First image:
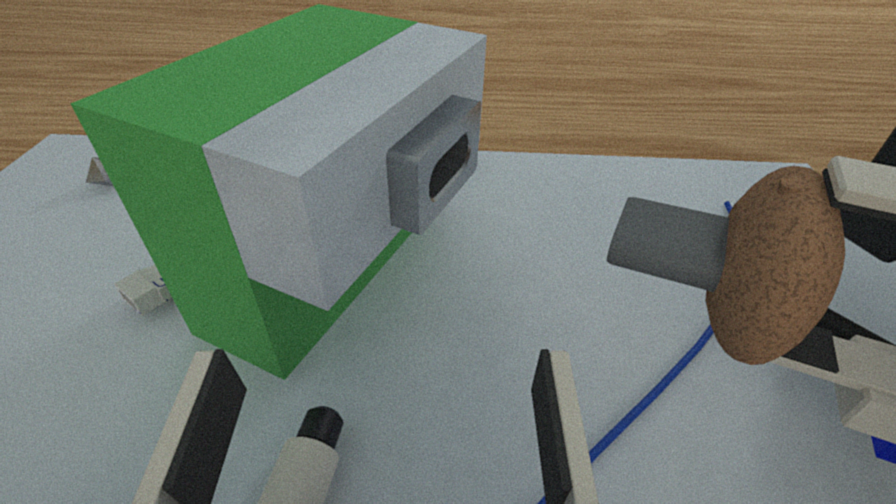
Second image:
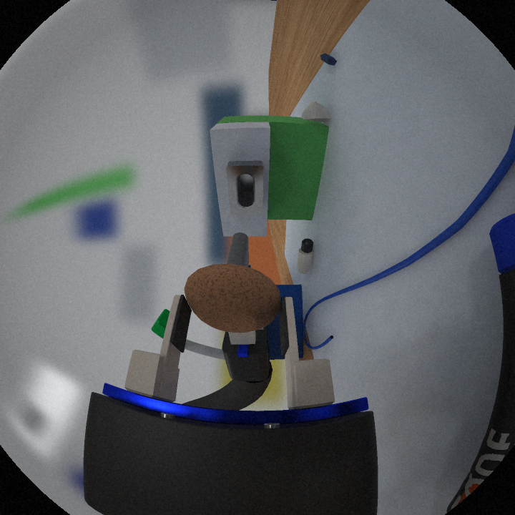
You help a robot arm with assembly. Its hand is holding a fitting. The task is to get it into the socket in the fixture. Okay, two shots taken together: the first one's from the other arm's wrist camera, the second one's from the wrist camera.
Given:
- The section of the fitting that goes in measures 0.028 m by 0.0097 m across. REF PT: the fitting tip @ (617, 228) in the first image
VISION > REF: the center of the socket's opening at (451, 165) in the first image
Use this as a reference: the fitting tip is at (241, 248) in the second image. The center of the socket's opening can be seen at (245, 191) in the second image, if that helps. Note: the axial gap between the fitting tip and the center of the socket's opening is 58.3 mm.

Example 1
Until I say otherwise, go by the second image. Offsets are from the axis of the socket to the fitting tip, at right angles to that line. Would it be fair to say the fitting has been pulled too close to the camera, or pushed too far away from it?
pushed
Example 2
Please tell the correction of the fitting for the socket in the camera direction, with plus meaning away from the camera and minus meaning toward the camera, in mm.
-8.5 mm
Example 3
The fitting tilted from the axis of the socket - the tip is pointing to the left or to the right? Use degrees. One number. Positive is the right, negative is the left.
3.7
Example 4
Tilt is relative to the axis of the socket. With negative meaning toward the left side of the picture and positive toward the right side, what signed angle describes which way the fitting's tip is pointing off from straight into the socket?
+3.7°
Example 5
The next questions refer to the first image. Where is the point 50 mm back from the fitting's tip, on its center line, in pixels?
(815, 275)
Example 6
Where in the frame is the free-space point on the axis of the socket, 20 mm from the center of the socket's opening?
(506, 181)
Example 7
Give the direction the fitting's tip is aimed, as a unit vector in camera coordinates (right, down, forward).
[-0.89, -0.26, 0.36]
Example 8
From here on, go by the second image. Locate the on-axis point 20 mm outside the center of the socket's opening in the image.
(244, 204)
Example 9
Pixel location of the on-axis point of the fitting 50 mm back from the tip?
(229, 321)
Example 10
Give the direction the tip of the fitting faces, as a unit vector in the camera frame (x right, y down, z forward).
[0.07, -0.75, 0.66]
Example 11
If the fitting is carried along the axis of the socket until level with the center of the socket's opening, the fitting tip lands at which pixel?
(245, 200)
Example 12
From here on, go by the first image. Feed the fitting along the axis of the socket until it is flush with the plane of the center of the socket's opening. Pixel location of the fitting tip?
(440, 176)
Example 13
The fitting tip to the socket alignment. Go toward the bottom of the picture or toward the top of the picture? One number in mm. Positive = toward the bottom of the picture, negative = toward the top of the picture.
-4.6
